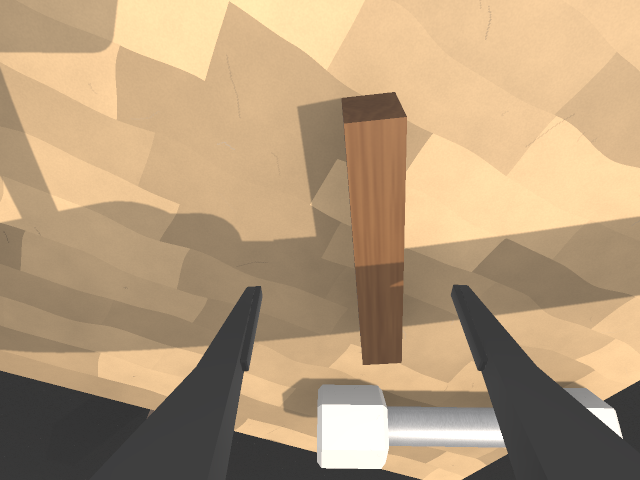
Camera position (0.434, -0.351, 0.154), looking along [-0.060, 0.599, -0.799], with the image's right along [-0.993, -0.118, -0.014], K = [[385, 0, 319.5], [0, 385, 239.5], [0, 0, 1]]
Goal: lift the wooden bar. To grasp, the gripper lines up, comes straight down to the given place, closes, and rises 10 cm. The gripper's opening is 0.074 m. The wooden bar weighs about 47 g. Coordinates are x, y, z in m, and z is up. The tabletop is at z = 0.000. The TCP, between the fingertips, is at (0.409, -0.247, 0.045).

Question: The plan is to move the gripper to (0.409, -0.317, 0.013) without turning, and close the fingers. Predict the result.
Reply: The fingers miss it, and close on air.

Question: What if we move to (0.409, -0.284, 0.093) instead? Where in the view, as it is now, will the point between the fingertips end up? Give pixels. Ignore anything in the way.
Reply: (396, 319)

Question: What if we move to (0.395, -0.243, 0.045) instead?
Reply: (387, 299)

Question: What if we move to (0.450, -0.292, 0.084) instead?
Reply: (226, 253)
